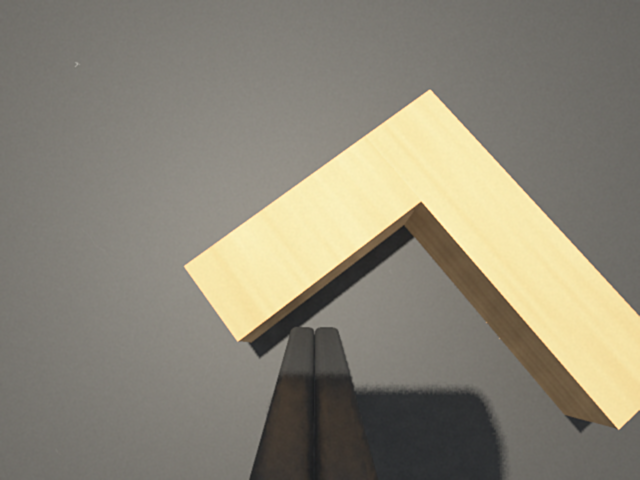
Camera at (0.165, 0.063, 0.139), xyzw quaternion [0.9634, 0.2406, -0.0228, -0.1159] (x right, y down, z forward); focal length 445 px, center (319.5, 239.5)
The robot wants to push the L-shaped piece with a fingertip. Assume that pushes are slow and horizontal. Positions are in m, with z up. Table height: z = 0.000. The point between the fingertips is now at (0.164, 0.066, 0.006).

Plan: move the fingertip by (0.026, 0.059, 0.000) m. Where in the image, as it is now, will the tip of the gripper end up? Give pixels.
(475, 205)

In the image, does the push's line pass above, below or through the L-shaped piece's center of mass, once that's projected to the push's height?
Through it

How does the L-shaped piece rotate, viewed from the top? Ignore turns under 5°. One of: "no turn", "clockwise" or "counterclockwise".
no turn

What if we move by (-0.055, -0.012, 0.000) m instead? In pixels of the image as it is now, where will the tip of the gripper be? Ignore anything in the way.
(134, 284)

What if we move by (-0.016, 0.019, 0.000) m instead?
(298, 254)
